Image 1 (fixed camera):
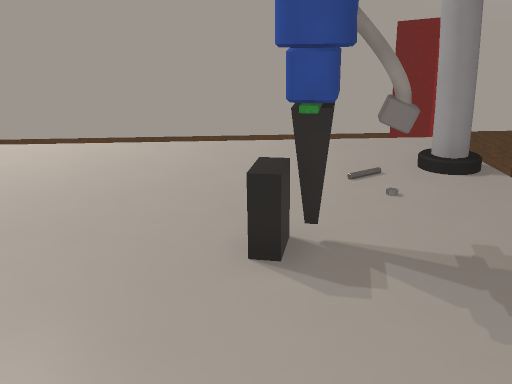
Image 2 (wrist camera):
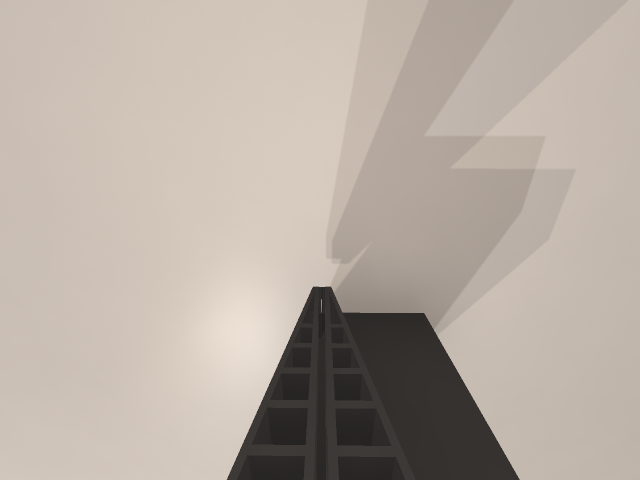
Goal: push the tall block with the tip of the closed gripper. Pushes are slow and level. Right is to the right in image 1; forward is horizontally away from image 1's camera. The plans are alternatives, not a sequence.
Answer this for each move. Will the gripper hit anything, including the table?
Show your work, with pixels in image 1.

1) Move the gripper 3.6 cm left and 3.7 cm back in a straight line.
Path of the gripper's tip: [311, 222] to [277, 237]
Height above the table: 1.7 cm to 1.7 cm
After 1.7 cm, a finger hits the tall block at [287, 161].
Answer: Yes.

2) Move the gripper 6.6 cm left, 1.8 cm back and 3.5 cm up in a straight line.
Path of the gripper's tip: [311, 222] to [243, 195]
Height above the table: 1.7 cm to 5.2 cm
After 1.2 cm, a finger hits the tall block at [289, 158].
Answer: Yes.

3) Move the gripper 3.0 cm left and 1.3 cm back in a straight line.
Path of the gripper's tip: [311, 222] to [281, 227]
Height above the table: 1.7 cm to 1.7 cm
After 1.2 cm, a finger hits the tall block at [289, 159].
Answer: Yes.
